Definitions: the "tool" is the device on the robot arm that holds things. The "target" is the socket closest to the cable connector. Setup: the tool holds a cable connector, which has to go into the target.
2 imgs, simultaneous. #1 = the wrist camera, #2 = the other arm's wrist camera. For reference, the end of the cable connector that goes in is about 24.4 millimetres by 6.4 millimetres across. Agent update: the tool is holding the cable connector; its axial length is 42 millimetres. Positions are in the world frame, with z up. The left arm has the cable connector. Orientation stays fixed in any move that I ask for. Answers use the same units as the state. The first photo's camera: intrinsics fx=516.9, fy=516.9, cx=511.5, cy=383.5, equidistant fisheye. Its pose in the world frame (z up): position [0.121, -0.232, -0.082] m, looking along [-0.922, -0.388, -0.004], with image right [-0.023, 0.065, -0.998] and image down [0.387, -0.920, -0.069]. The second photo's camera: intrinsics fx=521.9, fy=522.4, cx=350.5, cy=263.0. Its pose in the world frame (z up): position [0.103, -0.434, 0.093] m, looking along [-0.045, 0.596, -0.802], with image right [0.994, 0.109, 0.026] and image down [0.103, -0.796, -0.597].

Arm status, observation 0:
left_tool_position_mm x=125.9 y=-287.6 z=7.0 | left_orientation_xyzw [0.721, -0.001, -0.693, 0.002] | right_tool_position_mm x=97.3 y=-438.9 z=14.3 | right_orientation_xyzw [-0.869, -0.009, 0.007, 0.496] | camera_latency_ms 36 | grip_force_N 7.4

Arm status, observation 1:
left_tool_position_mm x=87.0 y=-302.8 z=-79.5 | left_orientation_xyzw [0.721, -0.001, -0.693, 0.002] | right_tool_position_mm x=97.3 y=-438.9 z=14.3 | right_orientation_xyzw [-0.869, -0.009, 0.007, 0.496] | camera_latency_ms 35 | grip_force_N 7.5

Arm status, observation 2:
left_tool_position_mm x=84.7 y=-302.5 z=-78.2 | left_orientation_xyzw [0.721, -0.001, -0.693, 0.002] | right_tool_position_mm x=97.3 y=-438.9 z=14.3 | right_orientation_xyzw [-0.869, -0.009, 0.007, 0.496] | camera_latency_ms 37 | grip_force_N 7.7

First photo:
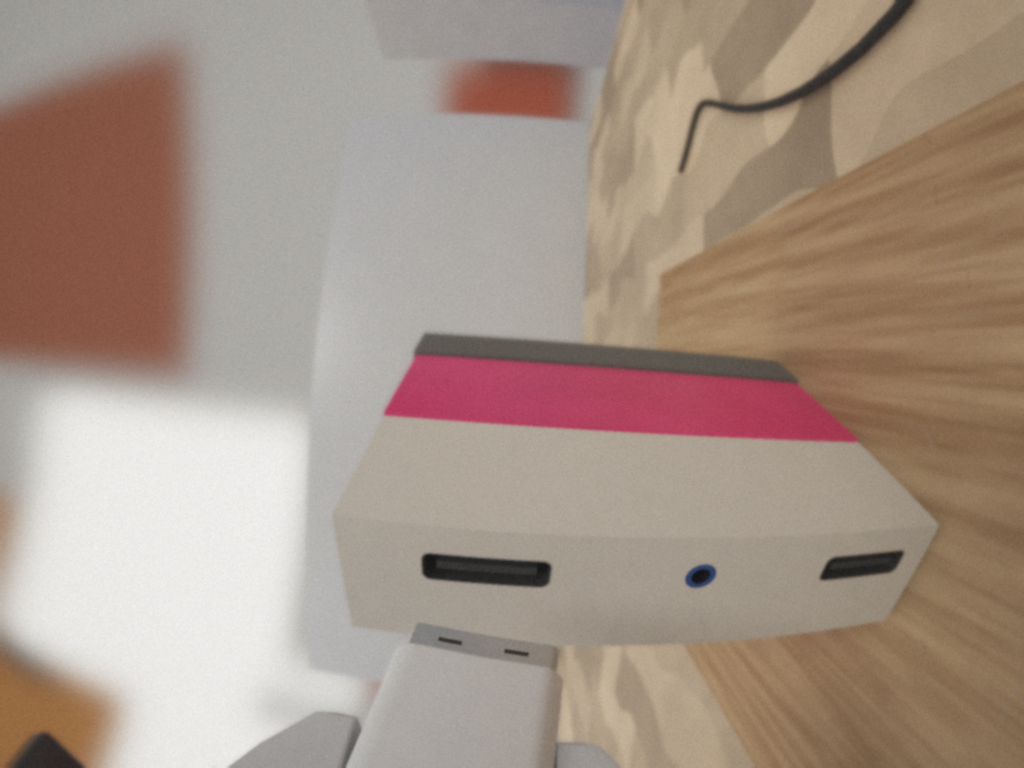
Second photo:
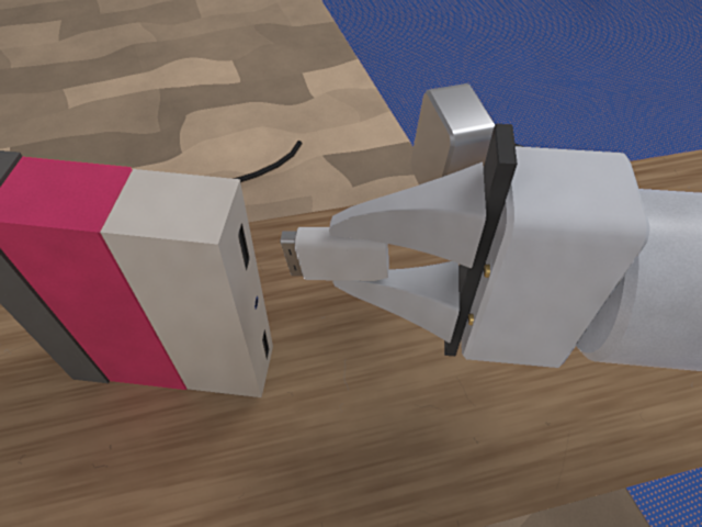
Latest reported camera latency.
37 ms
